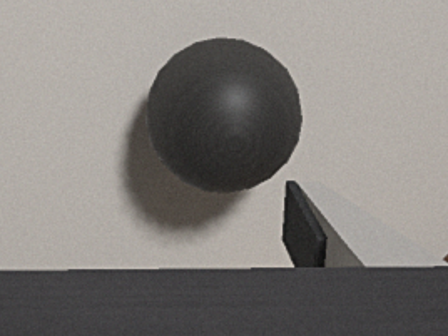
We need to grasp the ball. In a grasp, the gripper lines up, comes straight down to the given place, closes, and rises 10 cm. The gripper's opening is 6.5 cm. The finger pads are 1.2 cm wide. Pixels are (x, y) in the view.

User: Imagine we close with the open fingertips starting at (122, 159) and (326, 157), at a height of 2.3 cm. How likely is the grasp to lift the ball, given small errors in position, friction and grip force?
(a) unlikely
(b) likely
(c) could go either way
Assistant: c
